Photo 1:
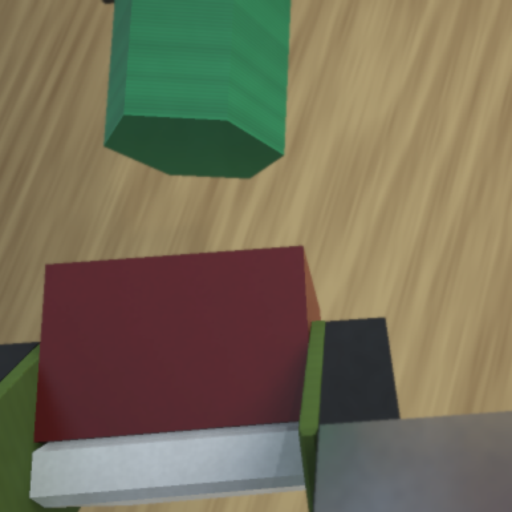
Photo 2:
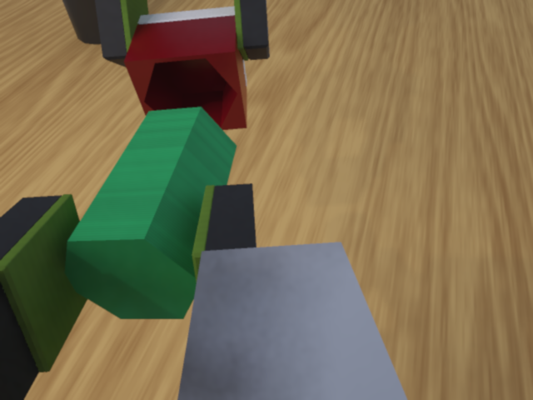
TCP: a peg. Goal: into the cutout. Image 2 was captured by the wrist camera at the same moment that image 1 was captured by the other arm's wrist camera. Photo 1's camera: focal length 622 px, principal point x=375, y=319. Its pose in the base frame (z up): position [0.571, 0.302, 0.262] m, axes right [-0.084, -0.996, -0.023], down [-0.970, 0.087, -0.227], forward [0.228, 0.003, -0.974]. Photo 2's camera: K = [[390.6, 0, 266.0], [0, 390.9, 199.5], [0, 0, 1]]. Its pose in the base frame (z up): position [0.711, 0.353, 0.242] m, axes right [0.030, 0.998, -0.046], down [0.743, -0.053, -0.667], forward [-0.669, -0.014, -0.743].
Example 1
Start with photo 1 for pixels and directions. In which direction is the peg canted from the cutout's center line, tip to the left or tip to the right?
Left

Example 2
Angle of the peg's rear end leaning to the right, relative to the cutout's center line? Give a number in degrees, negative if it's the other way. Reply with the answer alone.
3

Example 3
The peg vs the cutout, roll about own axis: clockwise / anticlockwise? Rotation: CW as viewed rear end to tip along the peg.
Anticlockwise

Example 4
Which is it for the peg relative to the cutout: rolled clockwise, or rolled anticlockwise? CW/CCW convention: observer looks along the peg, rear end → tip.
Anticlockwise

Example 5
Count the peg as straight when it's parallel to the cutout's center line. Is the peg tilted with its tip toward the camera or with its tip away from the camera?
It's tilted 11° with its tip away from the camera.

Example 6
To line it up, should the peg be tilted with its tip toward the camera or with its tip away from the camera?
Tilt it 11° with its tip toward the camera.
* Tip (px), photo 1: x=194, y=151
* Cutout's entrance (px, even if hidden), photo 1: x=203, y=290
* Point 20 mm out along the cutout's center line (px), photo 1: x=203, y=174
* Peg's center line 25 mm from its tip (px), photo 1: x=203, y=8
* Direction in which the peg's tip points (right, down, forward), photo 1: [-0.02, 0.99, -0.11]
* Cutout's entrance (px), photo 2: x=190, y=97
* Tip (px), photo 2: x=187, y=148
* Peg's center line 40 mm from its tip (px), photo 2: x=142, y=255
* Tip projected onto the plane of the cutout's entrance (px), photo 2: x=194, y=97
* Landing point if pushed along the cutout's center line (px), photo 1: x=195, y=291
